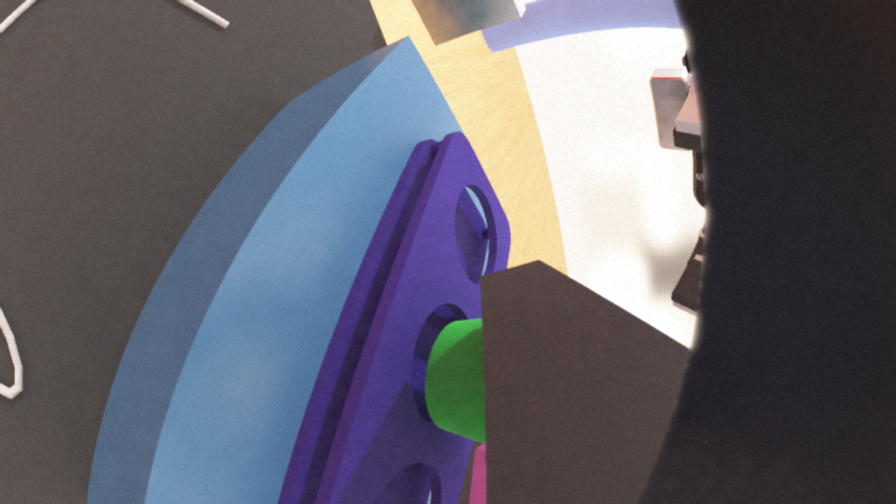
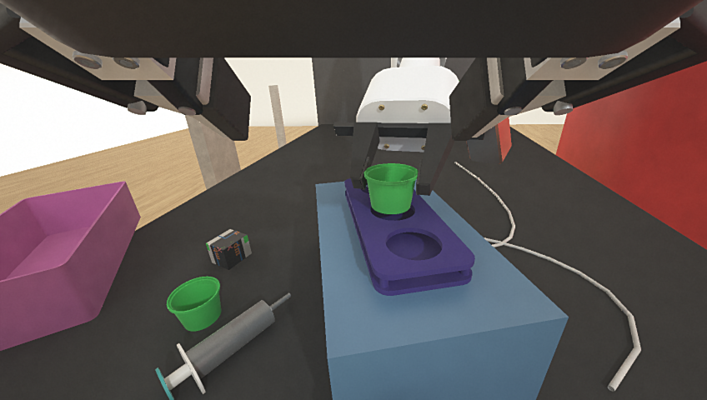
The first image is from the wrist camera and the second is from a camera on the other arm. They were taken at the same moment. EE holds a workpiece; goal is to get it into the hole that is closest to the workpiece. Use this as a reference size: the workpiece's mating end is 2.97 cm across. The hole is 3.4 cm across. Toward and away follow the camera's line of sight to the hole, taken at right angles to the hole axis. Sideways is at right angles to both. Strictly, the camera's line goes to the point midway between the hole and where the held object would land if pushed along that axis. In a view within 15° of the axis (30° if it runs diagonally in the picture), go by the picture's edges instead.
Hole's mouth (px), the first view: (448, 364)
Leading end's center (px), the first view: (455, 375)
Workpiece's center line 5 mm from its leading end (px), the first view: (472, 377)
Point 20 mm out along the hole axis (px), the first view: (519, 371)
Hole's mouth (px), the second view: (392, 209)
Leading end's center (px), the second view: (390, 204)
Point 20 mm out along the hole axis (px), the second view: (392, 185)
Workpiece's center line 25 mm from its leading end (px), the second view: (391, 174)
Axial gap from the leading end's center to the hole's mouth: 2.7 mm
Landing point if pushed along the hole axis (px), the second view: (390, 207)
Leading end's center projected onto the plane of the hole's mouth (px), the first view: (447, 374)
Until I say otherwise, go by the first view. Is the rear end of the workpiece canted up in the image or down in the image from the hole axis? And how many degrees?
0°
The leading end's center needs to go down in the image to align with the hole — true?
No
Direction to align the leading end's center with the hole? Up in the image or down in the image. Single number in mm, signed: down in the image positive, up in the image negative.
-2.7
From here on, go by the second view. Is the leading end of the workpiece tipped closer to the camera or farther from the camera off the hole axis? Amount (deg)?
0°
